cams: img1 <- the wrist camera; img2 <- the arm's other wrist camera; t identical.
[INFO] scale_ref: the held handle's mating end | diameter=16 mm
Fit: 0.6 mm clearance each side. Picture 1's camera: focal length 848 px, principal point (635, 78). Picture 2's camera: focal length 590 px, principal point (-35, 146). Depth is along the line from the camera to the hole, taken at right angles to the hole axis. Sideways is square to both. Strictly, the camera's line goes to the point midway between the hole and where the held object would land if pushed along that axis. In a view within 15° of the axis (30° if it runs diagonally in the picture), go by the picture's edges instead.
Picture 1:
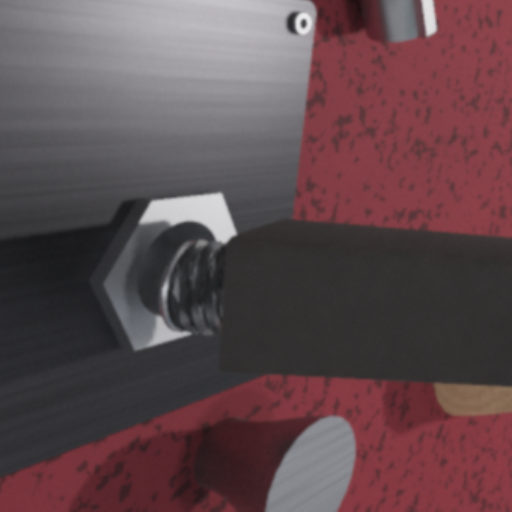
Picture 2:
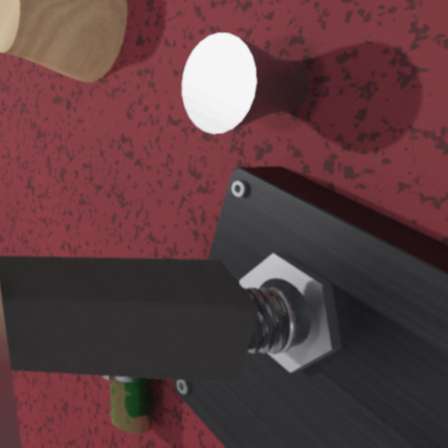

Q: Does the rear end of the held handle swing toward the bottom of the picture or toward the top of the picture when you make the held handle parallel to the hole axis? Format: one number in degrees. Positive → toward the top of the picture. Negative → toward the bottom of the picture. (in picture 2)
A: -9

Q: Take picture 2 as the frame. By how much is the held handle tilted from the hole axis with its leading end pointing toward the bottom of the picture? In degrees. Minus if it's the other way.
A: 9

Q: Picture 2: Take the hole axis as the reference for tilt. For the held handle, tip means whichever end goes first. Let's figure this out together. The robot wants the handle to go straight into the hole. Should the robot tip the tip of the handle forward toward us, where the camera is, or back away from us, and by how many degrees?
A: Back away from us, 16 degrees.

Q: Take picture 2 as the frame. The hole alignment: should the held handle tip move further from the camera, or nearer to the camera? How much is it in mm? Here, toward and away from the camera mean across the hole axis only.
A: Further, 3.9 mm

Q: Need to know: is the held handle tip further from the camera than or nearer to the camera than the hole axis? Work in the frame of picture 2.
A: Nearer
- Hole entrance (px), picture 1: (180, 268)
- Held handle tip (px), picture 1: (184, 285)
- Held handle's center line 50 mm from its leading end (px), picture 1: (471, 304)
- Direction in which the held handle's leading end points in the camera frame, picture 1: [-1.00, -0.06, 0.04]
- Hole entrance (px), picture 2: (281, 312)
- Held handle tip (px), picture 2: (278, 320)
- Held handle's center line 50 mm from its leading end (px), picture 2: (77, 313)
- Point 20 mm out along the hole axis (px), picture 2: (219, 320)
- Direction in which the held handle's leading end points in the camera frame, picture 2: [1.00, 0.04, 0.03]
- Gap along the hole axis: 5.9 mm
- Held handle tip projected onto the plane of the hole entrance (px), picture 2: (296, 318)
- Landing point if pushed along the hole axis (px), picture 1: (159, 278)
